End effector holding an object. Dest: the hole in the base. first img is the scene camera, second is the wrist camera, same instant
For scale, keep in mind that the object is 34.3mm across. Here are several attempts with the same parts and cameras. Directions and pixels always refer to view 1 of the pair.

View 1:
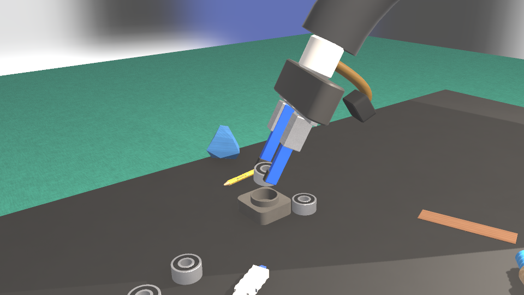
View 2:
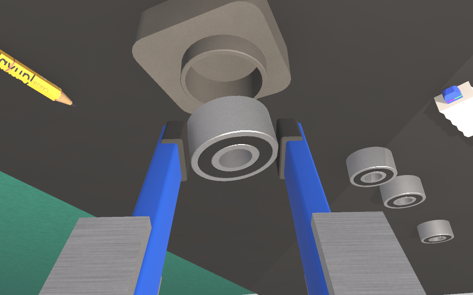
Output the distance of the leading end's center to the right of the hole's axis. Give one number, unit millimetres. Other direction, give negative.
2.2
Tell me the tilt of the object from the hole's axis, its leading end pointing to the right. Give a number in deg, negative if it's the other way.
-5

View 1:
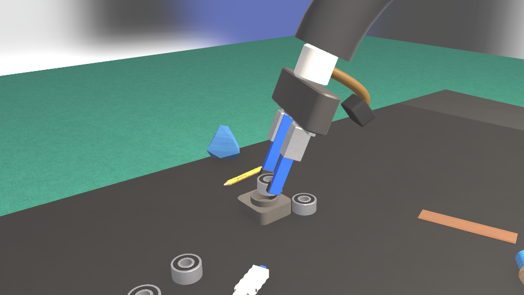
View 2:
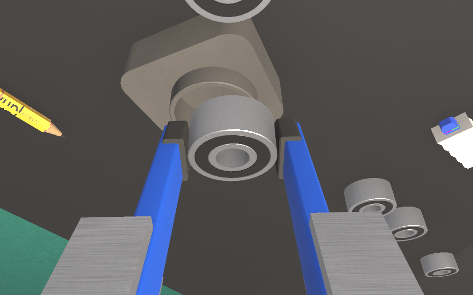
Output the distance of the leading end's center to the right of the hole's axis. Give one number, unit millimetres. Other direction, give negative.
7.2
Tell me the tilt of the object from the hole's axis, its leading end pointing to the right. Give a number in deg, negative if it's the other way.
0

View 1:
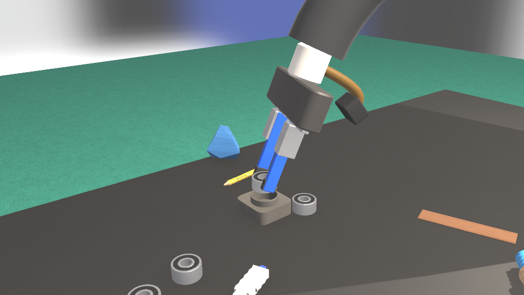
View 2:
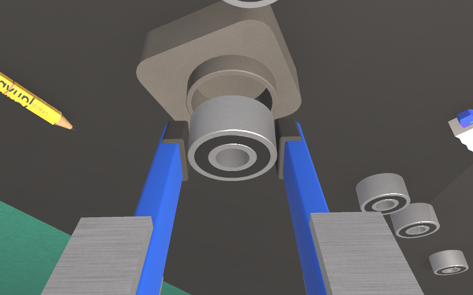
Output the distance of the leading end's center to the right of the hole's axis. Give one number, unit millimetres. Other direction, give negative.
0.0
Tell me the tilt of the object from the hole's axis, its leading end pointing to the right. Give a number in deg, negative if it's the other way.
0
